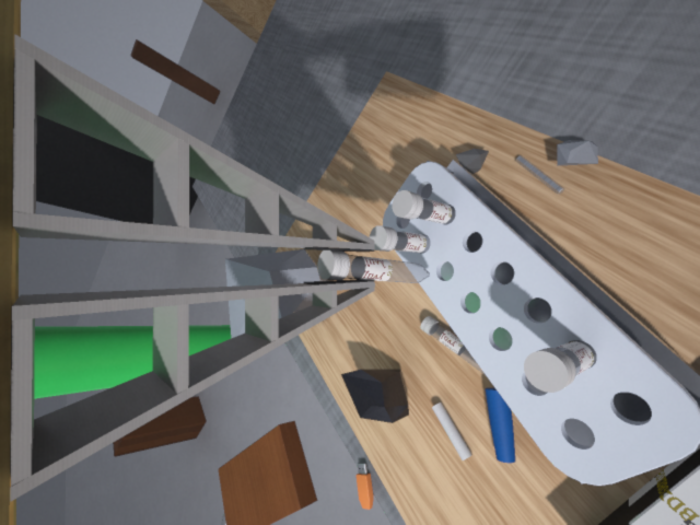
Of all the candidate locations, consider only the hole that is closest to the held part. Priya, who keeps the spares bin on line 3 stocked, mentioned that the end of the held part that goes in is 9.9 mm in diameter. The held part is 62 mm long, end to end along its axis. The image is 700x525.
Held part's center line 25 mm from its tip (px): (393, 271)

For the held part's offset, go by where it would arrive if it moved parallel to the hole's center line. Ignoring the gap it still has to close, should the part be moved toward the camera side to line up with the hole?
Yes

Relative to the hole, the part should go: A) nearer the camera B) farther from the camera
A

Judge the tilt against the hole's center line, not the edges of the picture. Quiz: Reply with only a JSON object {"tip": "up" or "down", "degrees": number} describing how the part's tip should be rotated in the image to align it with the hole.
{"tip": "up", "degrees": 3}

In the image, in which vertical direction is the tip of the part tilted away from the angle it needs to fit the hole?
Down
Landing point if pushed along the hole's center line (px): (436, 274)

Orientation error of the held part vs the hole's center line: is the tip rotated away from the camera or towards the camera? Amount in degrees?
3 deg towards

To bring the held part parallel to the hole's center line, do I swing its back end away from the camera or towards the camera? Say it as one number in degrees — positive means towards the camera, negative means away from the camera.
+3
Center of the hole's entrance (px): (444, 271)
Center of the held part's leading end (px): (428, 274)
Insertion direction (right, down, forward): [0.76, 0.04, 0.64]
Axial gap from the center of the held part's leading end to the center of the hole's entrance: 0.7 cm

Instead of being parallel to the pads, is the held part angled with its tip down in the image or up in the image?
Down
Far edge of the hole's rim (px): (436, 270)
